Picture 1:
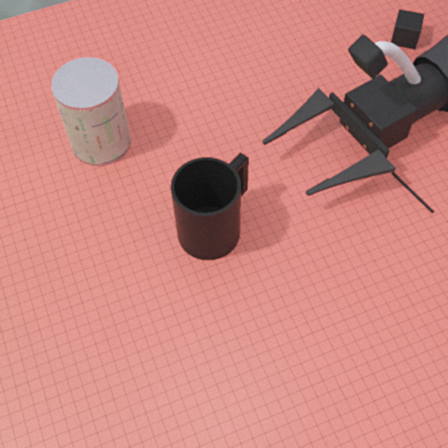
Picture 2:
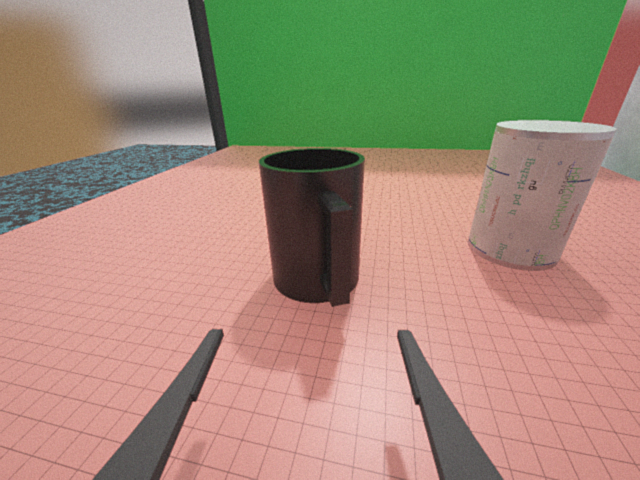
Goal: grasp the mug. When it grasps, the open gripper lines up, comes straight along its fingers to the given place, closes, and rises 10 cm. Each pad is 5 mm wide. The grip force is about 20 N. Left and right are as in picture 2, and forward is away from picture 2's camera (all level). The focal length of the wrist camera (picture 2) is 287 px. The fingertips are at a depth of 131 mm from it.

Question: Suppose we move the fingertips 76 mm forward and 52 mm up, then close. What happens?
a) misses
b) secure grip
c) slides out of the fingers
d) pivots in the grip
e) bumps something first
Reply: c

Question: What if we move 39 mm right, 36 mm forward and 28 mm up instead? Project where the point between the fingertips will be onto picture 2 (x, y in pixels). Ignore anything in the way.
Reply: [384, 239]

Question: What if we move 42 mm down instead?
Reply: [312, 390]
